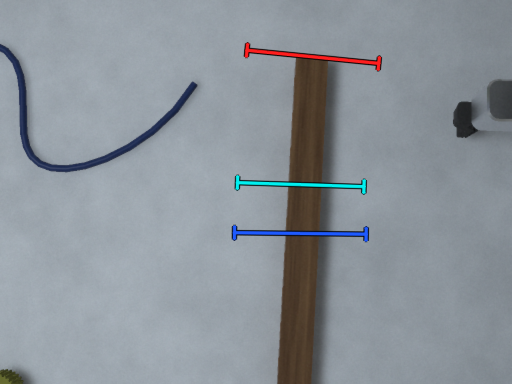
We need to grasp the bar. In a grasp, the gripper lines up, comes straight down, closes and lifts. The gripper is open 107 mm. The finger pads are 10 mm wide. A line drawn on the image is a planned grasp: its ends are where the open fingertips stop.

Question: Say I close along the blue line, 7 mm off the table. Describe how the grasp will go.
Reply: It's held firmly, and lifts cleanly.

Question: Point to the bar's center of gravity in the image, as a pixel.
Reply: (302, 220)
